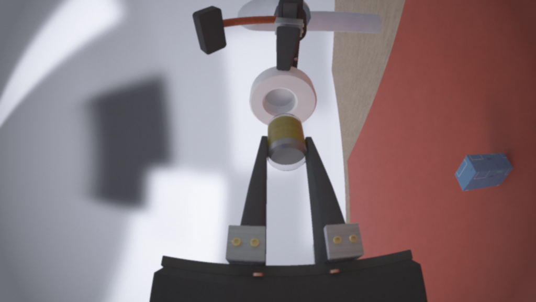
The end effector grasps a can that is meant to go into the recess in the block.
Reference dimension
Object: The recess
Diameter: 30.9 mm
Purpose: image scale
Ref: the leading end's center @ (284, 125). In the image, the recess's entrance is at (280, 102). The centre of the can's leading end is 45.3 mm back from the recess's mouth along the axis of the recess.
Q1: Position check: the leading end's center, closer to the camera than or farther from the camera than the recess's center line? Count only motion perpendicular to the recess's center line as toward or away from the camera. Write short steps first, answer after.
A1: Leading end at (284, 125), recess at (280, 102)
Gap along the axis ≈ 45.3 mm
Pushed straight in, it lands at (282, 95)
Its miss has a component of 7.5 px closer to the camera
Scale that way ≈ 0.86 px/mm
Offset = 7.5 / 0.86 = 8.7 mm
So: Closer

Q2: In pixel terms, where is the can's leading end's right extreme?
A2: (299, 124)

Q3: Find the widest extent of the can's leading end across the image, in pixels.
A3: 29

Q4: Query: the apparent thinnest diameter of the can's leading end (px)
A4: 23

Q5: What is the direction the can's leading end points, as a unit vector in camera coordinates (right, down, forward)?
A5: [0.00, -0.72, 0.69]

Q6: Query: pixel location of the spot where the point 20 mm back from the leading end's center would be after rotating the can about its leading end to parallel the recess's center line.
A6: (286, 143)
